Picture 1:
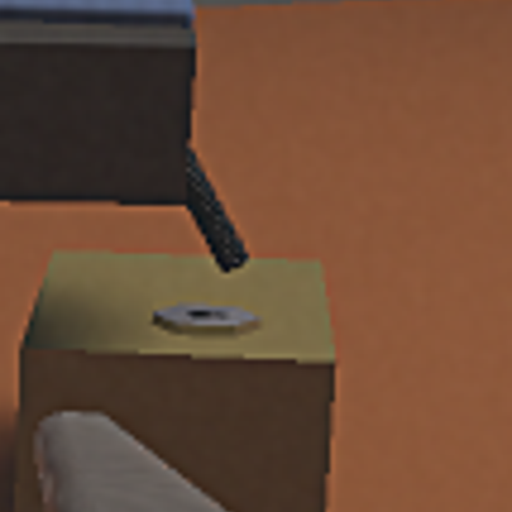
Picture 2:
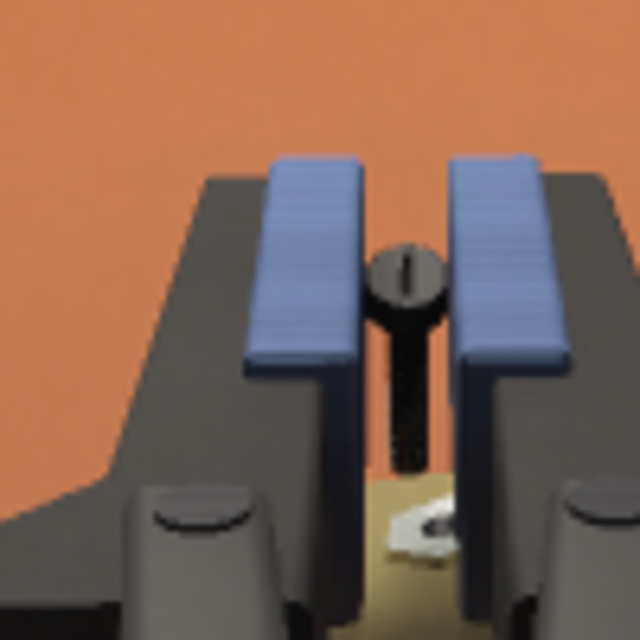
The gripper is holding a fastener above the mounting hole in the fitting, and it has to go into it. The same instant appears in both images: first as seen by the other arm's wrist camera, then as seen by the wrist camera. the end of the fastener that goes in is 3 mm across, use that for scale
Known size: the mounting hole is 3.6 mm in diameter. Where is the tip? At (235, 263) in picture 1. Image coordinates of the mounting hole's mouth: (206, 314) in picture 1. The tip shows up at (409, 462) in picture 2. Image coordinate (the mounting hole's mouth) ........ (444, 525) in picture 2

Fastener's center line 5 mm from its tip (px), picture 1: (210, 216)
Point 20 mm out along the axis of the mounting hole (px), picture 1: (218, 86)
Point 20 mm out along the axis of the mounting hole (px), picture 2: (392, 269)
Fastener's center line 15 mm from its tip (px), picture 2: (407, 336)
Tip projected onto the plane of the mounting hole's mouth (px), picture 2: (420, 514)
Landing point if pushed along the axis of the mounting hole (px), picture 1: (232, 311)

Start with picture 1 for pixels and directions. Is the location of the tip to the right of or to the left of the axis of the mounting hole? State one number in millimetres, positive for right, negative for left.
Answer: 2.3

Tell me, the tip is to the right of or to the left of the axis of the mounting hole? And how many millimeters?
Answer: 2.3 mm right

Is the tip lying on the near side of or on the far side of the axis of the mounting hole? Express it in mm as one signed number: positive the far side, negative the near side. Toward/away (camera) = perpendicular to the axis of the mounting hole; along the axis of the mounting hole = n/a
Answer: 2.0

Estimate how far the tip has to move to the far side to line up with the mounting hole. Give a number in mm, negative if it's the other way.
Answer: -2.0

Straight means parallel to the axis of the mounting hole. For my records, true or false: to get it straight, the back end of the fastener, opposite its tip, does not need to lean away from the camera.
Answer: False

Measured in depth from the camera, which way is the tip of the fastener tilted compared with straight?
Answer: Away from the camera

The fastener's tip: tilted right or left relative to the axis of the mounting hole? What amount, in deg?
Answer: 29.1 degrees right

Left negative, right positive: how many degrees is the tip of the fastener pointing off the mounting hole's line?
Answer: 29.1°

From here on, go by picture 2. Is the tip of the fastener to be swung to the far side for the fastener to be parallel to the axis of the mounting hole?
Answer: No

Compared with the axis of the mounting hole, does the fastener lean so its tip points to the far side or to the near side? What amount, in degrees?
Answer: 31.1 degrees to the far side
